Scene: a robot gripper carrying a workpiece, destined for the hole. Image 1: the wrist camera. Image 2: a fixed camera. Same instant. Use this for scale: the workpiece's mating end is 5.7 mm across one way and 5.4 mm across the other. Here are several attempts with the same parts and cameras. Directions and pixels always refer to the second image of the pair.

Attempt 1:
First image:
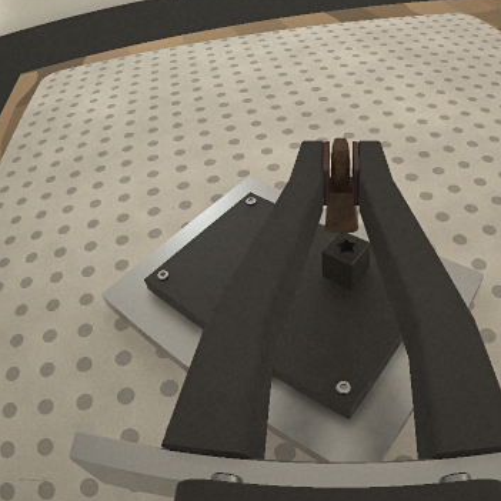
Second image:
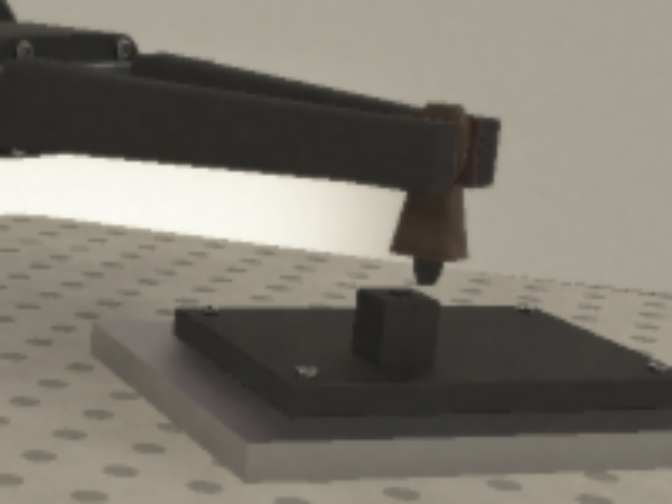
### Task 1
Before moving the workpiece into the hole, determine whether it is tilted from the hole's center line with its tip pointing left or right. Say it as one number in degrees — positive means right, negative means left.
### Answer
0.1
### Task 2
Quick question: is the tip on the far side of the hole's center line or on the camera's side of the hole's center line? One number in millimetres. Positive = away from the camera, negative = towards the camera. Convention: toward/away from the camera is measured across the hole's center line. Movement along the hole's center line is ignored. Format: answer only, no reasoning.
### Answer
-0.9
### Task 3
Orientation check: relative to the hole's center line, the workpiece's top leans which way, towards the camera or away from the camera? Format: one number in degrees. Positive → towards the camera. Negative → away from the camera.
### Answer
-1.0
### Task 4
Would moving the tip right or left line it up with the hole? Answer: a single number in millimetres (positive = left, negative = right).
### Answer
4.7
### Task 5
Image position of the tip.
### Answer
(424, 284)
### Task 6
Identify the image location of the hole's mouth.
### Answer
(398, 293)
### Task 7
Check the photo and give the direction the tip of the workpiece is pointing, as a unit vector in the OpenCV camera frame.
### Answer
[-0.06, 0.98, 0.20]

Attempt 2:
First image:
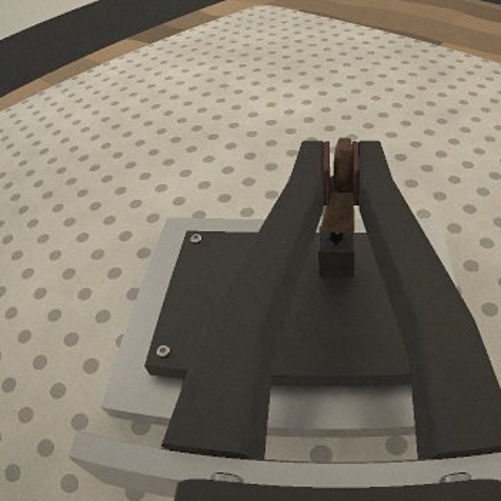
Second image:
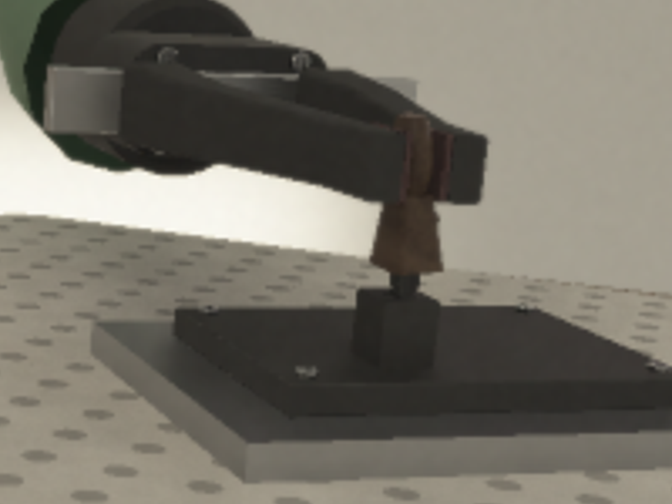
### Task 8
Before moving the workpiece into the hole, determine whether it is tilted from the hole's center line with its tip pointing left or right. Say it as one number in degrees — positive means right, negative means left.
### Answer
3.6
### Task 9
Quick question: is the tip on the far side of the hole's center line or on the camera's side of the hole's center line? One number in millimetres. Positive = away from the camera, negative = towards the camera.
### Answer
-2.4
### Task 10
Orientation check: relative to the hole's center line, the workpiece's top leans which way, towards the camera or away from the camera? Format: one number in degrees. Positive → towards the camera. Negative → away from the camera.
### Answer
1.8
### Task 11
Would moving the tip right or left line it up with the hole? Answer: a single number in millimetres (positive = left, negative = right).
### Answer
1.1
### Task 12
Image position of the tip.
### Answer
(404, 295)
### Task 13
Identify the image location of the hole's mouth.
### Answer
(398, 293)
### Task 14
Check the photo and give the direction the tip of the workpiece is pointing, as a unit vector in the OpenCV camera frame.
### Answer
[0.01, 0.97, 0.24]
